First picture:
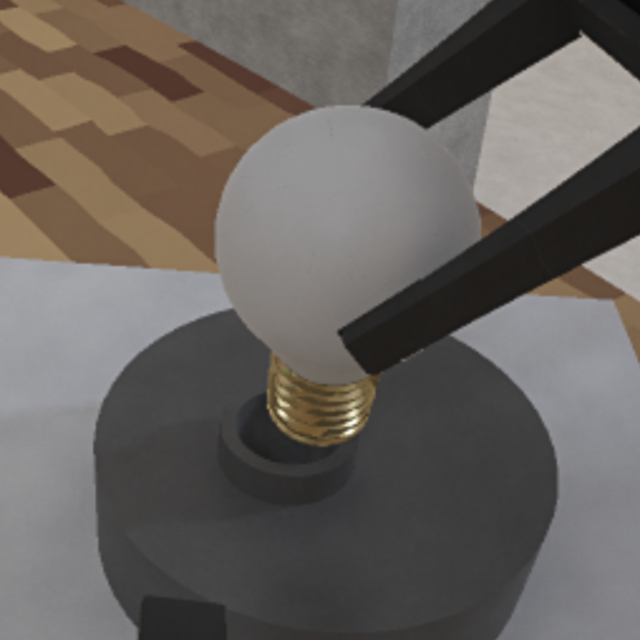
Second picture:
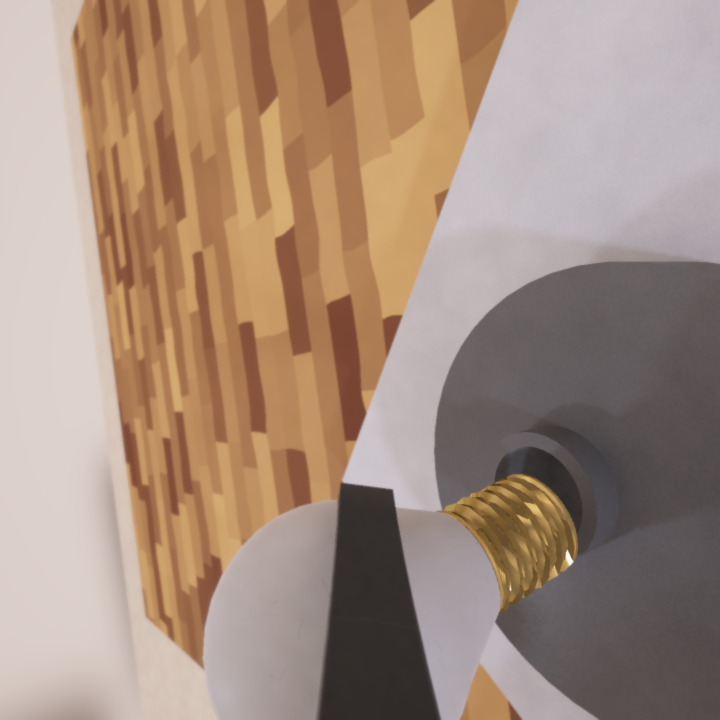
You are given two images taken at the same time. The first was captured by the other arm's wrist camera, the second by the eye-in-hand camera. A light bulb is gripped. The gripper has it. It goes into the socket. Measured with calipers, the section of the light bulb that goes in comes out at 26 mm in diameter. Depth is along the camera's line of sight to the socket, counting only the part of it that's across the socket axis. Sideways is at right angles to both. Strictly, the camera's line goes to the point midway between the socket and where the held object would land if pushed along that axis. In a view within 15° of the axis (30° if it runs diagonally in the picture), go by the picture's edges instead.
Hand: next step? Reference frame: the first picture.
Tilt the light bulb's rear end 13 degrees away from the viewer, pivoting on its leading end. Move the light bulb 6.1 mm to the left and 1.3 mm toward the viewer. Then guide it straight in.
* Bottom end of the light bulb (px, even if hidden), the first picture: (318, 404)
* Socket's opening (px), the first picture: (290, 425)
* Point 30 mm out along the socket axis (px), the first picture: (302, 331)
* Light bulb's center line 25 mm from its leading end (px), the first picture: (330, 341)
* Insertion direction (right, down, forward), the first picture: [-0.03, 0.84, 0.54]
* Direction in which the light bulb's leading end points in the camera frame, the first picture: [0.00, 0.70, 0.71]
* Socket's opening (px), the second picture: (535, 497)
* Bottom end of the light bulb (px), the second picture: (537, 520)
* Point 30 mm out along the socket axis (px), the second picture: (456, 528)
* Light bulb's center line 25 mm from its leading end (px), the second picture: (461, 564)
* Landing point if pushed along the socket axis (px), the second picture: (554, 513)
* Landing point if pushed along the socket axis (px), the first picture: (315, 425)

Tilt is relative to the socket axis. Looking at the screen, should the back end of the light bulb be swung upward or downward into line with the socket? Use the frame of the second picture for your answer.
upward

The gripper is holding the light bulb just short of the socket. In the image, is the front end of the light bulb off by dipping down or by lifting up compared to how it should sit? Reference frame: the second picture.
up
